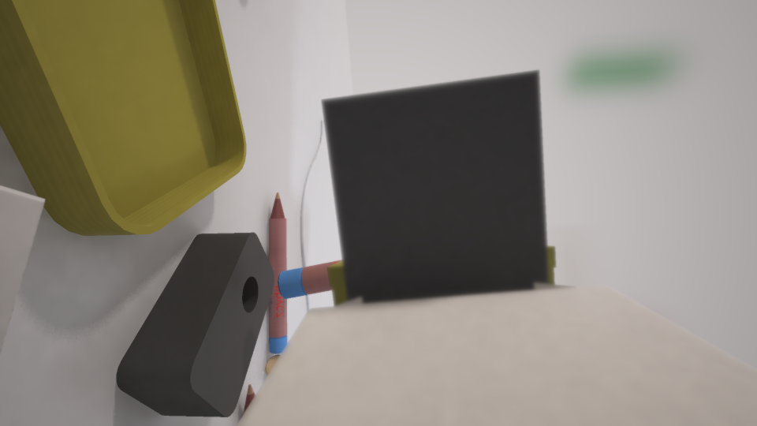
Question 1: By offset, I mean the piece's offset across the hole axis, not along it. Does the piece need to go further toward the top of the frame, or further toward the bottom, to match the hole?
Further toward the bottom

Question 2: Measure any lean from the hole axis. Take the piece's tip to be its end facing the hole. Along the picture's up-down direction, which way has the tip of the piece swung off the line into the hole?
Downward

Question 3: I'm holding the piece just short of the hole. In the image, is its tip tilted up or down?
Down
